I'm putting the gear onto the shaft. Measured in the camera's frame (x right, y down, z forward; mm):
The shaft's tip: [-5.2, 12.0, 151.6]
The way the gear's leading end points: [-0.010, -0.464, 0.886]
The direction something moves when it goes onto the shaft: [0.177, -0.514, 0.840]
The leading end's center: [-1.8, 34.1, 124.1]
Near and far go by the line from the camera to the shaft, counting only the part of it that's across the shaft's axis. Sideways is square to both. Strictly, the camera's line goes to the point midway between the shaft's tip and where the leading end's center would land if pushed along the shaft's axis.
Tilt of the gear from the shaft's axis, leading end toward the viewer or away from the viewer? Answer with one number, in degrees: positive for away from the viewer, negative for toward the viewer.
6
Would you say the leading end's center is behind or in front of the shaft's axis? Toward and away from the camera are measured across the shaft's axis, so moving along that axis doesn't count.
behind
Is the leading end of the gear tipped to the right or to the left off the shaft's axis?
left
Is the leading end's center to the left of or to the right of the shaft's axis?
right
